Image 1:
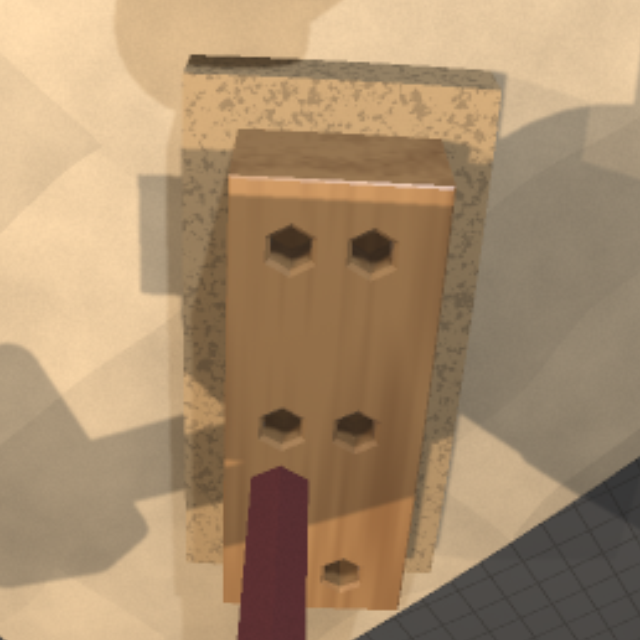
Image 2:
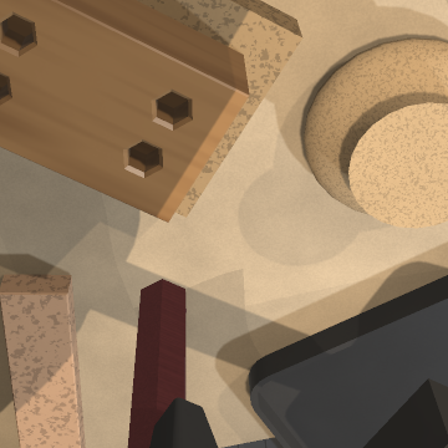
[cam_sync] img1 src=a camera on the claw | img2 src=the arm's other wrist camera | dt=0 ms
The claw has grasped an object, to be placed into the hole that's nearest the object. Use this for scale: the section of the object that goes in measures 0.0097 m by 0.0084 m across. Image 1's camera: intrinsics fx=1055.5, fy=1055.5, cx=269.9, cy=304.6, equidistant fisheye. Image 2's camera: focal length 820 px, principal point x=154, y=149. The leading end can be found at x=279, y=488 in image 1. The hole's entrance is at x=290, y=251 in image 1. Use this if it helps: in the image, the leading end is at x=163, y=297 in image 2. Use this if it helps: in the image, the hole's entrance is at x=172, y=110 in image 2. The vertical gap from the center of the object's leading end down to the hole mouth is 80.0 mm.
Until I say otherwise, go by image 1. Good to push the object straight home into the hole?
Yes. It's lined up and straight, so push it straight in.
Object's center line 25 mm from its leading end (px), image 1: x=273, y=608
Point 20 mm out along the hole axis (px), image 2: x=170, y=145
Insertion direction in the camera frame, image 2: [0.04, -0.49, 0.87]
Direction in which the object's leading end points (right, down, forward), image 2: [0.04, -0.48, 0.87]
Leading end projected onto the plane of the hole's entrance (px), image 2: x=172, y=110
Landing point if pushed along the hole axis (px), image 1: x=291, y=251
